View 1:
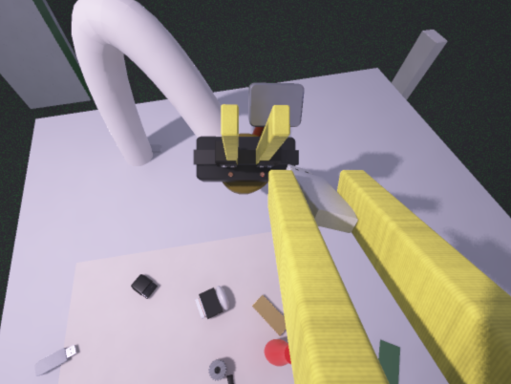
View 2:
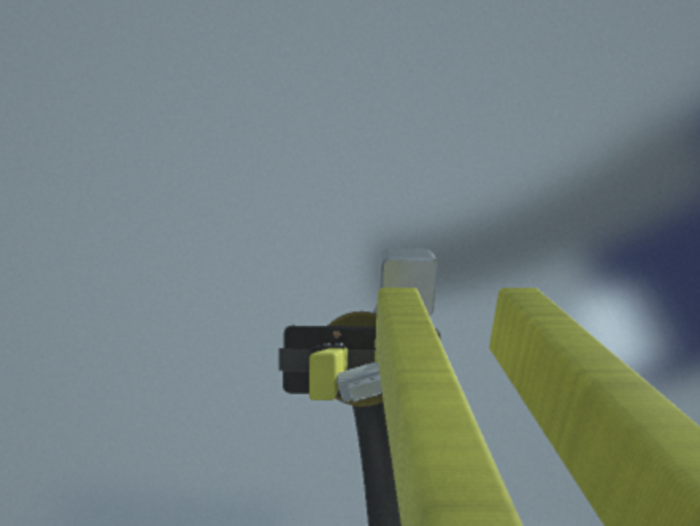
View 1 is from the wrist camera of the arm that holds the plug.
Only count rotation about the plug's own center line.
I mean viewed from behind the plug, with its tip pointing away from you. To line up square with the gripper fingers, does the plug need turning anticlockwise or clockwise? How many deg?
17° anticlockwise
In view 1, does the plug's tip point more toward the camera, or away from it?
Away
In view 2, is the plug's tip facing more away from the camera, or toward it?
Toward
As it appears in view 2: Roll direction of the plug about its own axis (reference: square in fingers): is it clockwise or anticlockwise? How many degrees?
17° anticlockwise
